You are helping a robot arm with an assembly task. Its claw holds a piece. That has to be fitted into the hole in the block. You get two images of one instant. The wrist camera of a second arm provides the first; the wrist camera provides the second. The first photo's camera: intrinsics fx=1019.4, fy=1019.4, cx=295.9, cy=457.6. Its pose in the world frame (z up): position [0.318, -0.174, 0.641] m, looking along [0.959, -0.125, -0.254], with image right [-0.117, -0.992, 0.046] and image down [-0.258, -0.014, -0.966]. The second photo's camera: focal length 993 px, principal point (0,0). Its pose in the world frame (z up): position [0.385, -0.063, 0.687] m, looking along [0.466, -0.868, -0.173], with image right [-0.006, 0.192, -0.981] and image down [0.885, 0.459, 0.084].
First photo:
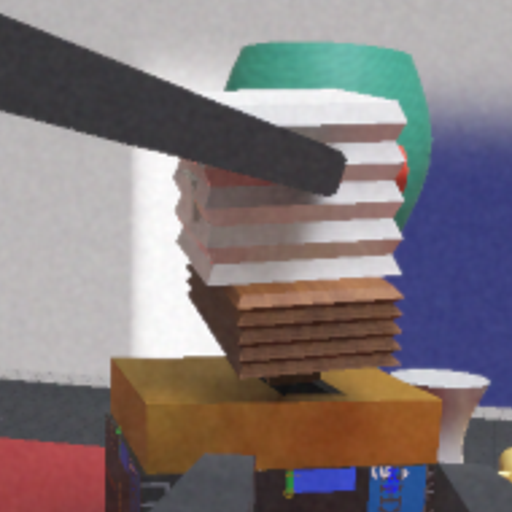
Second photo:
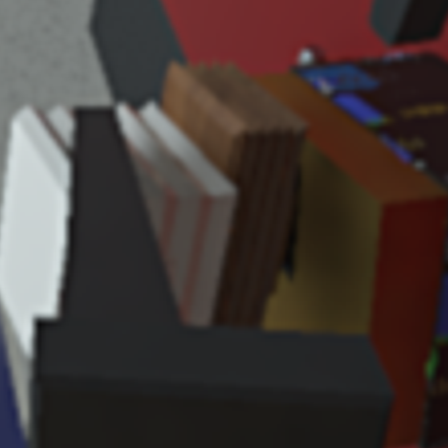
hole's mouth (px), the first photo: (294,382)
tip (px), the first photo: (280,365)
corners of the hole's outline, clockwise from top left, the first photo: (254,371), (302,371), (339,393), (286,394)
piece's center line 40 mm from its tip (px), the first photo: (279,148)
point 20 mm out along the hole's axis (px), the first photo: (299,275)
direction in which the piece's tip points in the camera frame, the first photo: [0.00, 0.92, 0.39]
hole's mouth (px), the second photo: (282,209)
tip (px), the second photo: (273,230)
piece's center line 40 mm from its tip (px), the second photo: (74,243)
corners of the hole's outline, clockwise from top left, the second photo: (274,143), (298,167), (291,276), (267,248)
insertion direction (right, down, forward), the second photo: [0.98, -0.08, 0.17]
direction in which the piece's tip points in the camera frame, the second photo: [0.96, 0.01, 0.29]
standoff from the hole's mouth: 3 mm
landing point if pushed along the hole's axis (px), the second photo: (286,228)
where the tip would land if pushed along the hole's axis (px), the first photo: (280,379)
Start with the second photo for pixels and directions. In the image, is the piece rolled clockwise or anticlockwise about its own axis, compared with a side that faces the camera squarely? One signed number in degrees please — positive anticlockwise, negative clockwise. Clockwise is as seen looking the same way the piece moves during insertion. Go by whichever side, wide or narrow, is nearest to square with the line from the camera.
-34
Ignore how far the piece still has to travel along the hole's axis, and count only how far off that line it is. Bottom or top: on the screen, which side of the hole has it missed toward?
bottom
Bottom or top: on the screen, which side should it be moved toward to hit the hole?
top
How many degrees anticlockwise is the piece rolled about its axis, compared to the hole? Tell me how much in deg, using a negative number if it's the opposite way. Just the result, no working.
-3
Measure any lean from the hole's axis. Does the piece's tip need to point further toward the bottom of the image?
No
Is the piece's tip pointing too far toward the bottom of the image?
Yes
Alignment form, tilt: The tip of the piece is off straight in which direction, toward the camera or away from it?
The tip is off straight by 8° away from the camera.
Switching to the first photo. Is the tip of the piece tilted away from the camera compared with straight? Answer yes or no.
yes
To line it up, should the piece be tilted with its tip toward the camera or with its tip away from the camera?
Tilt it 8° with its tip toward the camera.
